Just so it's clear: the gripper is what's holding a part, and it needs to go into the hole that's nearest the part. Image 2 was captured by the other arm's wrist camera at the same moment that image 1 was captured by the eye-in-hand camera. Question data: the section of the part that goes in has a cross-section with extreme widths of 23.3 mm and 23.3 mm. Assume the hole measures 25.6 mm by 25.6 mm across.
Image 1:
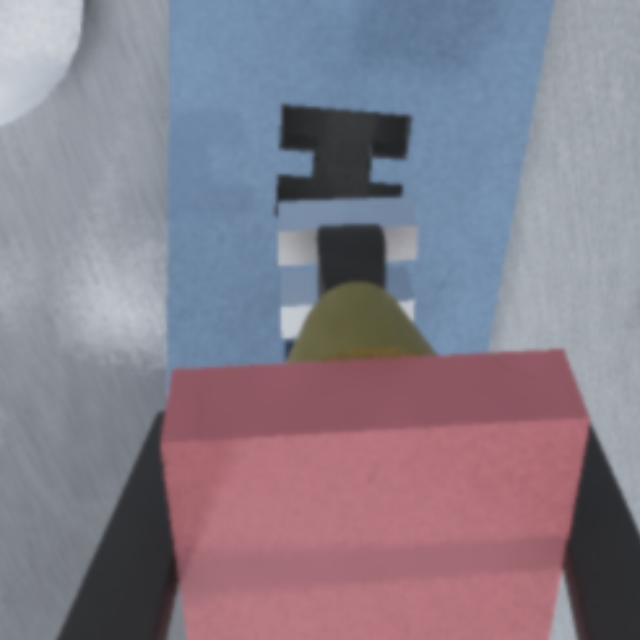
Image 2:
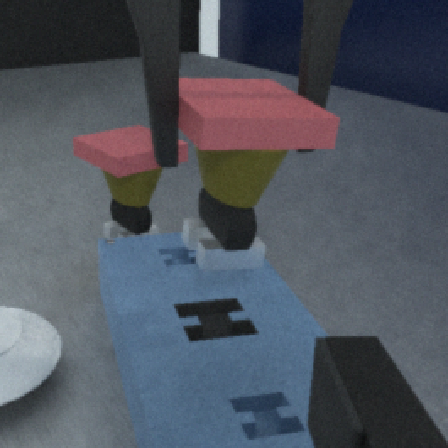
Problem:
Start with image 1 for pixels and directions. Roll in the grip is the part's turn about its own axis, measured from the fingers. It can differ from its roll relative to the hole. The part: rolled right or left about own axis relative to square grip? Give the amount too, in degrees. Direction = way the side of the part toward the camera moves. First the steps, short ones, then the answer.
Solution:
Across its tip, its midline runs from (283, 252) to (405, 247)
Square in the fingers, that would run from (283, 253) to (405, 246)
So it's rolled about 1° right
Answer: right, 1°

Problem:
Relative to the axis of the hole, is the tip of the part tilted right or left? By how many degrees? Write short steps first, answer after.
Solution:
Tip at (344, 249)
50 mm back along its center line: (367, 490)
If it were straight, that would be at (336, 471)
The difference has a component of 32.9 px right
At about 7.68 px/mm, that's 32.9 / 7.68 = 4.3 mm
Its rear end leans asin(4.3 / 50) = 5° that way, so its tip points left
Answer: left, 5°

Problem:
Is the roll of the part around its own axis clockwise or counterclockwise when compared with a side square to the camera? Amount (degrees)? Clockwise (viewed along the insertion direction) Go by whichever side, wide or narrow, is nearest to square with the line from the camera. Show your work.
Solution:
Across its tip, its midline runs from (283, 252) to (405, 247)
Square to the camera, that would run from (283, 256) to (405, 243)
So it's rolled about 4° clockwise
Answer: clockwise, 4°

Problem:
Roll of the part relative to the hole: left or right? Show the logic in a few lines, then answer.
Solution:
Across its tip, its midline runs from (283, 252) to (405, 247)
Matched to the hole, that would run from (283, 248) to (405, 251)
So it's rolled about 5° left
Answer: left

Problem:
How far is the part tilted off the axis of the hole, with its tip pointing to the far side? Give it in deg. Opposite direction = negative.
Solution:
-4

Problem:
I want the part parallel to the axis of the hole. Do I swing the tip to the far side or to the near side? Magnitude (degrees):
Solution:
far side, 4°

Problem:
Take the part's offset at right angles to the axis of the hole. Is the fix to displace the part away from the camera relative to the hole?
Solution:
No

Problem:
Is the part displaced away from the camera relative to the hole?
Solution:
Yes
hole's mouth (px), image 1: (341, 167)
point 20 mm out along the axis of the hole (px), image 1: (339, 219)
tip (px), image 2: (220, 254)
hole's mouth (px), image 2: (214, 318)
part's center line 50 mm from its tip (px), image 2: (238, 127)
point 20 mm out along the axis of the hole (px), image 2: (215, 271)
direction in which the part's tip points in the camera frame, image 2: [-0.09, 0.95, 0.31]
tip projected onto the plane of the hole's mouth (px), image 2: (219, 320)
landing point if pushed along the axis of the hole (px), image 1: (347, 173)

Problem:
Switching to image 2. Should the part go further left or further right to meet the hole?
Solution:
left

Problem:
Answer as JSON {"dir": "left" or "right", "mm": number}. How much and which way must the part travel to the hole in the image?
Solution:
{"dir": "left", "mm": 1.8}
